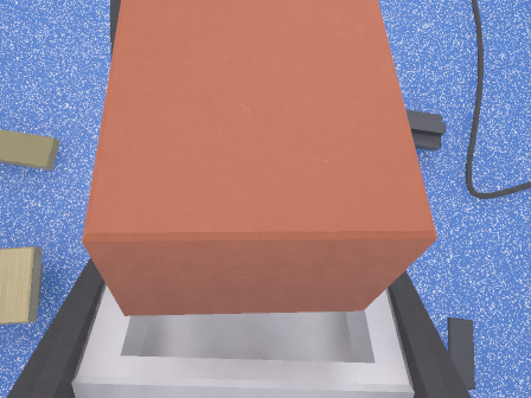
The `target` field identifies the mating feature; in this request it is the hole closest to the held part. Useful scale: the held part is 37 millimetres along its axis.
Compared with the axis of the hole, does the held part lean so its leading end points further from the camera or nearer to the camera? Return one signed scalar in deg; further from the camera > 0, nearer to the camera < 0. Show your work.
If it were straight, the held part would be seen about 48° from end-on
It's seen about 25° from end-on
Its tail end leans 48 - 25 = 23° nearer to the camera, so its leading end points further from the camera
Answer: 23
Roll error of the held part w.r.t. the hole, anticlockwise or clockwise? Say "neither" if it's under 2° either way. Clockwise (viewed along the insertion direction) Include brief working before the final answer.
Across its leading end, its midline runs from (140, 204) to (342, 204)
Matched to the hole, that would run from (141, 197) to (343, 210)
So it's rolled about 4° anticlockwise
Answer: Anticlockwise
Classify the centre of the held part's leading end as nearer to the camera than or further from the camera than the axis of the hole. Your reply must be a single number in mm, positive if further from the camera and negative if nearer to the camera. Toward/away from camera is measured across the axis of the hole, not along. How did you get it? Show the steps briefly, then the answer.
Leading end at (243, 204), hole at (250, 261)
Gap along the axis ≈ 20.3 mm
Pushed straight in, it lands at (241, 275)
Its miss has a component of 14.1 px nearer to the camera
Scale that way ≈ 3.52 px/mm
Offset = 14.1 / 3.52 = 4.0 mm
Answer: -4.0
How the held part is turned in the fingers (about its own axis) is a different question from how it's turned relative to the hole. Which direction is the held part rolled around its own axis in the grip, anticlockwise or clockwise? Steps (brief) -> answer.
Across its leading end, its midline runs from (140, 204) to (342, 204)
Square in the fingers, that would run from (140, 207) to (342, 201)
So it's rolled about 2° clockwise
Answer: Clockwise
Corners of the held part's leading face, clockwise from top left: (149, 119), (330, 121), (357, 307), (129, 312)
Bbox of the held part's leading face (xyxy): [129, 119, 357, 312]
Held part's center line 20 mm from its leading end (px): (250, 154)
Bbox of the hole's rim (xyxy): [120, 189, 375, 363]
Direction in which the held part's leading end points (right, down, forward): [-0.08, 0.57, 0.82]
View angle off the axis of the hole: 42°
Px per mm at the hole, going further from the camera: 3.4
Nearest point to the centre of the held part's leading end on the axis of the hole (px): (253, 191)
